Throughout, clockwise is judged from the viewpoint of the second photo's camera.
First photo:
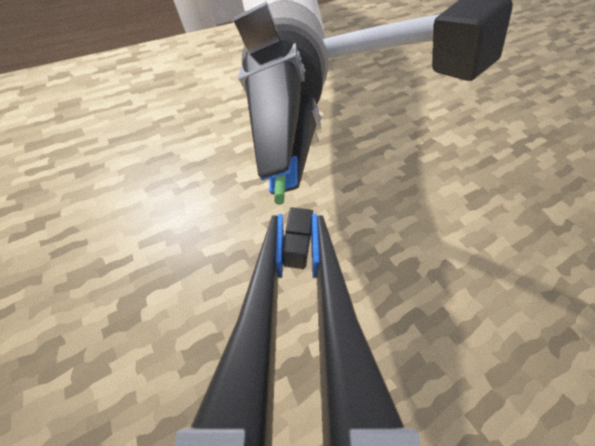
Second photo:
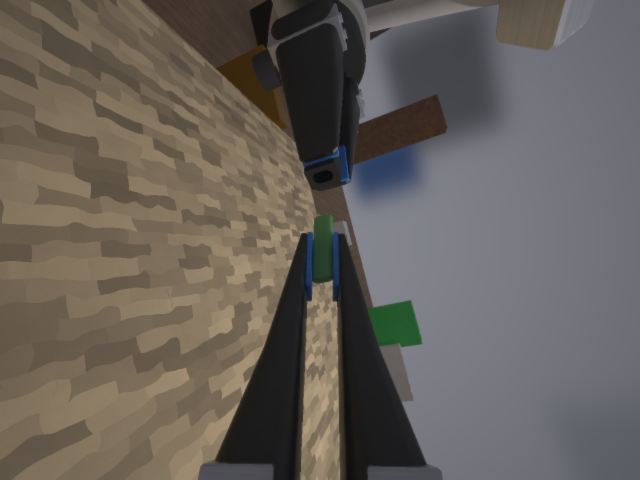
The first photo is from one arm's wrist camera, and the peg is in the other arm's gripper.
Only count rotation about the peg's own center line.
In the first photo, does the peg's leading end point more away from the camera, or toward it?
Toward

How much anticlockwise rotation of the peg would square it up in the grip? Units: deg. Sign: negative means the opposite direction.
-27
